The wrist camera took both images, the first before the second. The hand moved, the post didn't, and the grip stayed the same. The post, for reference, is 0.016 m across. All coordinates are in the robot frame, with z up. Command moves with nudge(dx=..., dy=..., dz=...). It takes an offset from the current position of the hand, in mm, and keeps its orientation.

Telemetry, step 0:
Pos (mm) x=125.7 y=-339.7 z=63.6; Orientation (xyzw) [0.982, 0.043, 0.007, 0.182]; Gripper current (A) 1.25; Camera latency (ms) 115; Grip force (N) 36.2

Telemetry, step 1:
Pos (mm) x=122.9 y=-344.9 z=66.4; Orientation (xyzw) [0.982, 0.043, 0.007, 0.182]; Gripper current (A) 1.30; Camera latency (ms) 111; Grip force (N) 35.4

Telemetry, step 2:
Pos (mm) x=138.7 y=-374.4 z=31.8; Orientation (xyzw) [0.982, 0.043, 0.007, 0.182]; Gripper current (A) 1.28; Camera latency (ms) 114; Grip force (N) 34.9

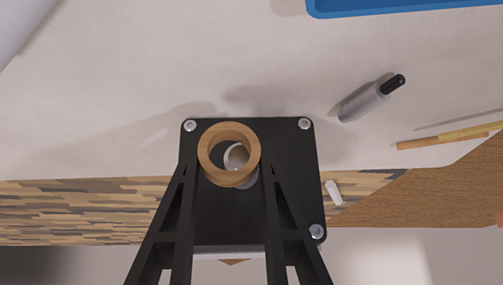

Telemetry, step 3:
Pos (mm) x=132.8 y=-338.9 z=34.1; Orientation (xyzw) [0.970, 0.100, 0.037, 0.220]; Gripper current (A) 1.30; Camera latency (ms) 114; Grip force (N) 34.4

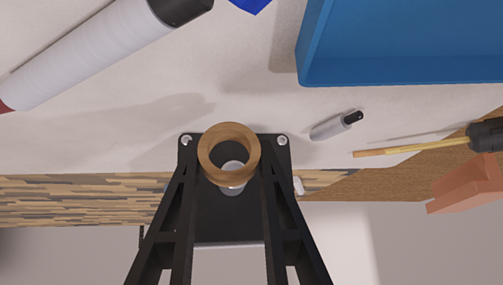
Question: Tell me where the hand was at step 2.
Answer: x=138.7 y=-374.4 z=31.8
